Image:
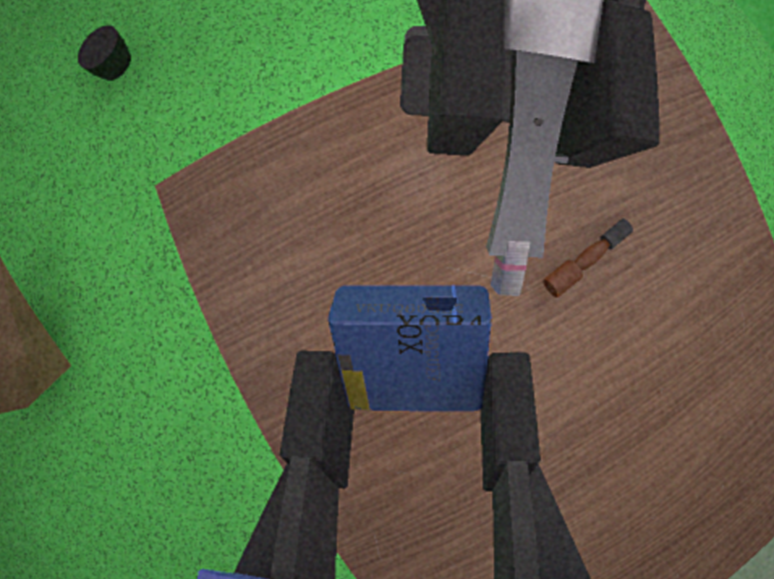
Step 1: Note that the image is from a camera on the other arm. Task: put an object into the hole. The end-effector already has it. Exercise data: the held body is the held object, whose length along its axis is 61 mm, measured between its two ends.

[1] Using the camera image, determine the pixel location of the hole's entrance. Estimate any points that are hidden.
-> x=440, y=303

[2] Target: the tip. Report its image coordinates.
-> x=507, y=290

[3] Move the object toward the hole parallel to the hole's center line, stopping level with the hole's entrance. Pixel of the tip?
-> x=506, y=301

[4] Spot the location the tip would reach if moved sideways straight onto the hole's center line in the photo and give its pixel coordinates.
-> x=440, y=292

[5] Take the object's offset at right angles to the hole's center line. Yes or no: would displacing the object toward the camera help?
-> Yes

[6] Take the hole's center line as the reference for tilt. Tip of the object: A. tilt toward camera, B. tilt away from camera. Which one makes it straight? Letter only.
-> B

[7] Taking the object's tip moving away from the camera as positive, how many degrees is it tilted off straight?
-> -7°

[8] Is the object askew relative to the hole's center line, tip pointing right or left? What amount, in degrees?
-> left, 4 deg

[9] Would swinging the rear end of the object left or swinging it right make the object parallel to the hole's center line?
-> left
